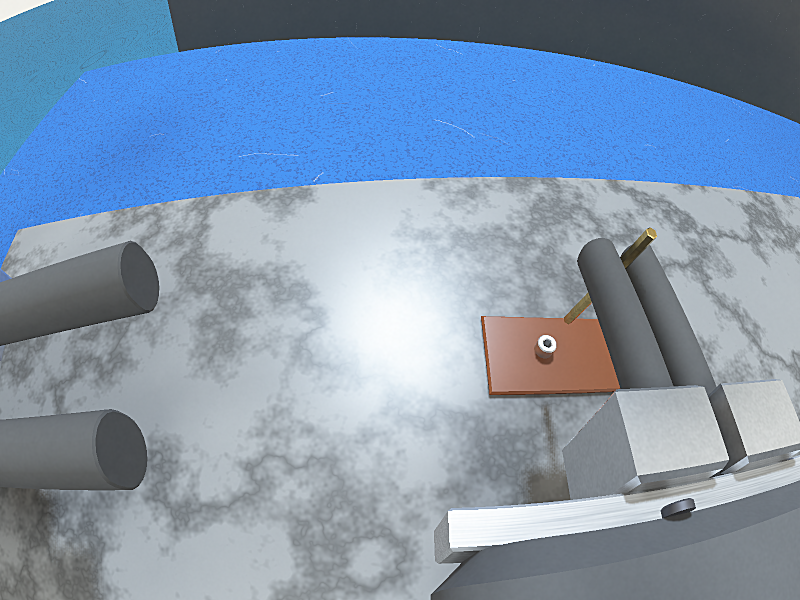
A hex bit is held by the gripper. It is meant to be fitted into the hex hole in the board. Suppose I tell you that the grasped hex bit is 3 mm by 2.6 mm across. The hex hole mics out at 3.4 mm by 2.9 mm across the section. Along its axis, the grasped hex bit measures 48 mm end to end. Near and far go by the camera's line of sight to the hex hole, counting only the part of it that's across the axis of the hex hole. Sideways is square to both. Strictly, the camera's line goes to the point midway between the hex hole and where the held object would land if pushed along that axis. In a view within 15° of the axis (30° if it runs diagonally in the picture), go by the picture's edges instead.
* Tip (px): (567, 320)
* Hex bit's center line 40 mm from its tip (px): (634, 252)
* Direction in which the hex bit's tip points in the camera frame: [-0.06, 0.41, 0.91]

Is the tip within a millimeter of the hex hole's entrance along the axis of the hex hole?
No
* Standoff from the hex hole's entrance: 20.7 mm
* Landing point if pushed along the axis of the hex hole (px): (545, 352)
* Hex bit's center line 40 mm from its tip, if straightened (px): (624, 229)

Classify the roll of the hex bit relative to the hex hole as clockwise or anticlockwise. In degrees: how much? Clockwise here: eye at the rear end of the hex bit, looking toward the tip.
Can't tell exactly from this view: probably between 17 degrees clockwise and 16 degrees anticlockwise. I'd look again from closer, or from another side.

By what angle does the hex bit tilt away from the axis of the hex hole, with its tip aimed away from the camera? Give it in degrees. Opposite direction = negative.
7

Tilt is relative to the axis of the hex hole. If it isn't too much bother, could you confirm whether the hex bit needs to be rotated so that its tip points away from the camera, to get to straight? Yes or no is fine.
No

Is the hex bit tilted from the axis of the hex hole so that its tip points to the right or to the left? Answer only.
Left

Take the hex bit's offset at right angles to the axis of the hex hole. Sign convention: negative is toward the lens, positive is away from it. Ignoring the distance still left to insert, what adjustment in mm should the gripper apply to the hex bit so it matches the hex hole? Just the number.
3.8

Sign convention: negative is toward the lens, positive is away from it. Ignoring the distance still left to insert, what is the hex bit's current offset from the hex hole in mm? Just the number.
-3.8
